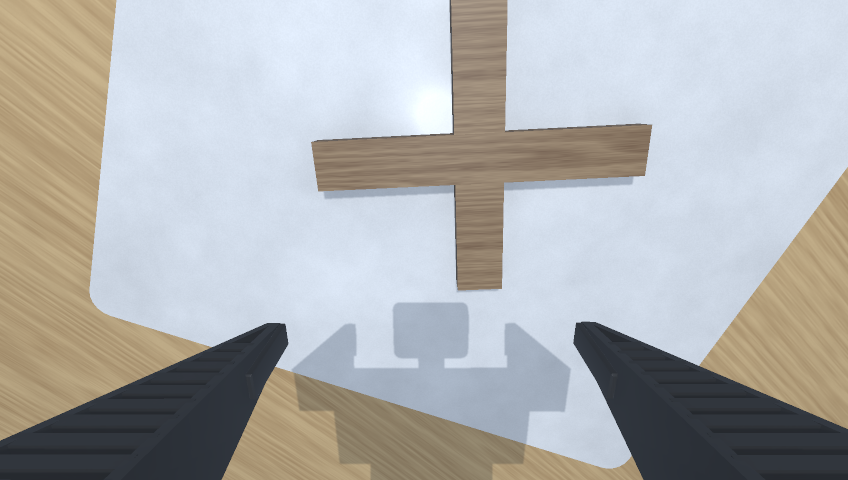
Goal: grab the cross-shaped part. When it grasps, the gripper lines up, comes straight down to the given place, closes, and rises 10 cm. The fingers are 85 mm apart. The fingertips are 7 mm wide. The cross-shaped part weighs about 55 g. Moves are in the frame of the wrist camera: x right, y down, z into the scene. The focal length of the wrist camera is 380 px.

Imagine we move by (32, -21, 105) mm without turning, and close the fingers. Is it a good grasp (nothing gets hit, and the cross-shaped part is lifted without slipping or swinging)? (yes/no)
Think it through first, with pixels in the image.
Open fingertips: (408, 251) and (557, 250)
Their height above the table: 4 mm
Way in: clear.
The fingers overlap it by 9 mm from their tips.
Width at the pads: 24 mm
Once gripped, the pads press on it head-on.
Weight: about 55 g
Center of mass: (478, 157), 53 mm horizontally from the middle of where it's gripped
The pads can hold that.
Answer: yes

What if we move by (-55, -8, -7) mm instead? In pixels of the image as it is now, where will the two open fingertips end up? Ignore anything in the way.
(81, 313) and (386, 311)

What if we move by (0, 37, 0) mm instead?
(287, 457) and (574, 457)

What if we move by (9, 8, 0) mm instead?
(318, 360) and (605, 359)

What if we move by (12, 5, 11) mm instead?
(336, 341) and (597, 340)

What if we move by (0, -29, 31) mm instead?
(317, 236) and (541, 234)

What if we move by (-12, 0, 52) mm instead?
(303, 304) and (499, 303)
